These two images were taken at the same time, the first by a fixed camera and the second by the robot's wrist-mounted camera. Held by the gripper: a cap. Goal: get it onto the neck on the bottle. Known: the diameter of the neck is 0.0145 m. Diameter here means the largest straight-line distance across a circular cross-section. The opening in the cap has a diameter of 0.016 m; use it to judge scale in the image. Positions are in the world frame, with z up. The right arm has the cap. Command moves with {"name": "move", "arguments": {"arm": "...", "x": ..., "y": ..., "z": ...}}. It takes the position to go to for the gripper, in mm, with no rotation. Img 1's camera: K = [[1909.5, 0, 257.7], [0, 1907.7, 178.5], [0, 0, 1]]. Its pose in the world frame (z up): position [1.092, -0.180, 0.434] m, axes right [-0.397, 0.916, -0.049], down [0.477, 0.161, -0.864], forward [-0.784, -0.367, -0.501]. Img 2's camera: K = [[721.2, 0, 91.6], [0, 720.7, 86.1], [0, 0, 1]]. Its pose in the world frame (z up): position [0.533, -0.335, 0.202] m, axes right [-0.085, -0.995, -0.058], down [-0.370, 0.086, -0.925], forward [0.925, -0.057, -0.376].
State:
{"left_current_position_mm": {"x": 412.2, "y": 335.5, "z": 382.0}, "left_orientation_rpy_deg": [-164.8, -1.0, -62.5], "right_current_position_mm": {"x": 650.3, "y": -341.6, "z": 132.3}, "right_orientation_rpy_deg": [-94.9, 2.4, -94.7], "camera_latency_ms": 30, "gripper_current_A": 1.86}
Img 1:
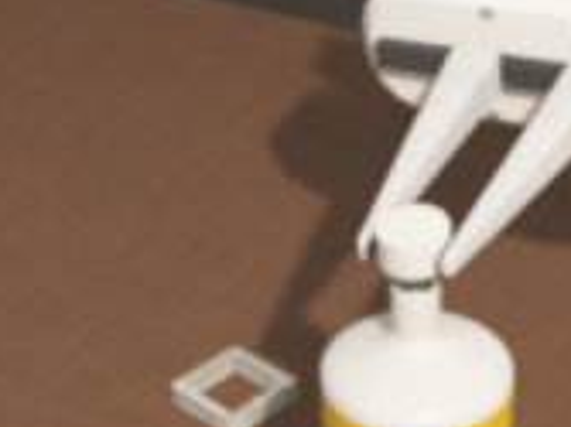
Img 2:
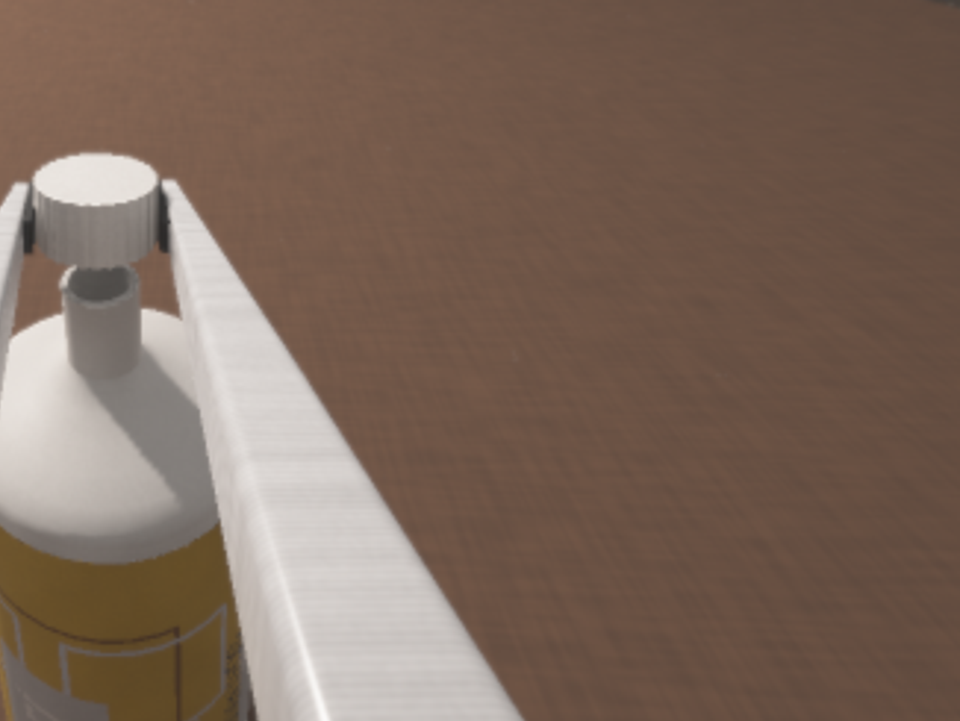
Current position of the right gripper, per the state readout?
{"x": 650.3, "y": -341.6, "z": 132.3}
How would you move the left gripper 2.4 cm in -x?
{"name": "move", "arguments": {"arm": "left", "x": 388.2, "y": 335.5, "z": 382.0}}
